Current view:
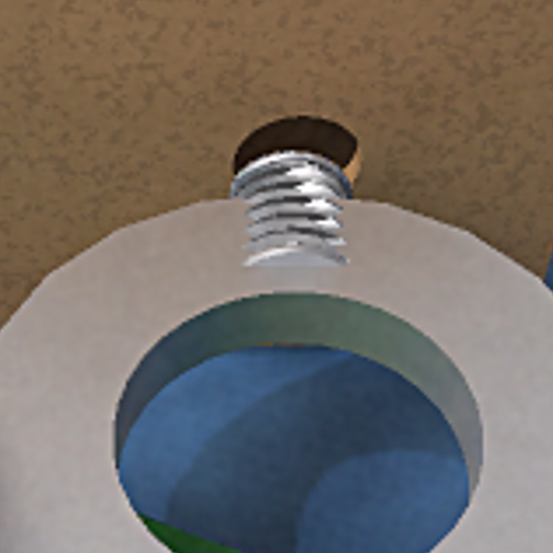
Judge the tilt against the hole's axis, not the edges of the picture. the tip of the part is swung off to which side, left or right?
right
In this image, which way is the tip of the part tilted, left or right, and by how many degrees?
Right, 3 degrees
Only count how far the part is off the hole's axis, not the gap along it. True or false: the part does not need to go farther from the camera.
False
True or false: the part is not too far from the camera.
True
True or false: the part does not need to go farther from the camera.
False
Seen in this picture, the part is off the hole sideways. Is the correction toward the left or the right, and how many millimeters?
Toward the right, 1 mm
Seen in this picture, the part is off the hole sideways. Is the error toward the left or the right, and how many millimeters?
Toward the left, 1 mm
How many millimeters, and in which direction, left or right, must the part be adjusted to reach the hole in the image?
1 mm, right
